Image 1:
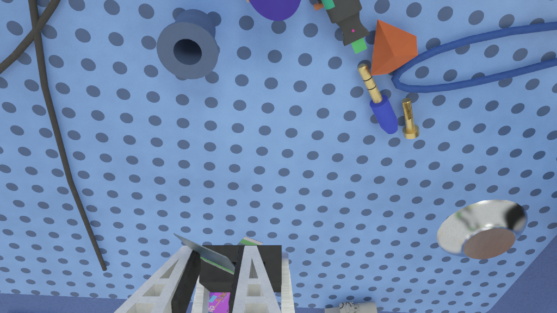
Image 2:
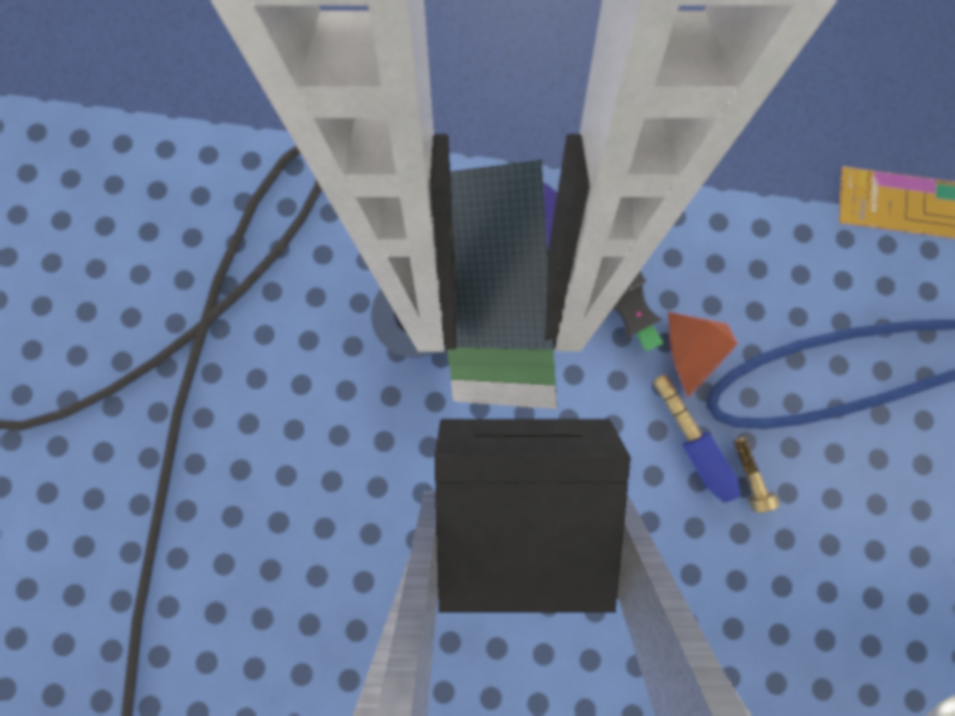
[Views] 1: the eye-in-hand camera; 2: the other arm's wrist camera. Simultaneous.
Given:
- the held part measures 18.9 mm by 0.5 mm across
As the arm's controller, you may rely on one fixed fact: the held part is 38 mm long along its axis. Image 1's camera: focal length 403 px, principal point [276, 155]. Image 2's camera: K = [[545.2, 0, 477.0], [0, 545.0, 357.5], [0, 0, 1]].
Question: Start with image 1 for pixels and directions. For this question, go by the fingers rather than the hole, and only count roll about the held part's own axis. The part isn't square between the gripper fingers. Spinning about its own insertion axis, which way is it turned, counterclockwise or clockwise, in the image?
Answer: clockwise
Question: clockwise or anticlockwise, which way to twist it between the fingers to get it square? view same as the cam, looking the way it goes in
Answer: anticlockwise
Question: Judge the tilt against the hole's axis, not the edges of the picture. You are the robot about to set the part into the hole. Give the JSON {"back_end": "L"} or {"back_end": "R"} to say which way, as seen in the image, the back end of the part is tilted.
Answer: {"back_end": "L"}
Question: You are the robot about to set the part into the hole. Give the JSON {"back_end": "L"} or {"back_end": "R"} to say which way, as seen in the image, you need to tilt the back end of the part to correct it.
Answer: {"back_end": "R"}
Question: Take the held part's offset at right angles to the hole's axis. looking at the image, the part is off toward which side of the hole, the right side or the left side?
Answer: the left side
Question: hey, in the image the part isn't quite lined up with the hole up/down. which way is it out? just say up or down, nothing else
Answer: down
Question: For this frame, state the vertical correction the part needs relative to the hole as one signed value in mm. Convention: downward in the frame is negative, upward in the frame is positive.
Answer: +4.1 mm
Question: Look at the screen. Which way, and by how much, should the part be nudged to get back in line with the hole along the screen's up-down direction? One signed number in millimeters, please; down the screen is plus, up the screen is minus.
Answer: -4.1 mm
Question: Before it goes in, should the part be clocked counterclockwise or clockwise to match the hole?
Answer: counterclockwise
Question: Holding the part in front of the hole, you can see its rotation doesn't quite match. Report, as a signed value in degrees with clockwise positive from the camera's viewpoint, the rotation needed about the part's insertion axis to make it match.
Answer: -24 degrees
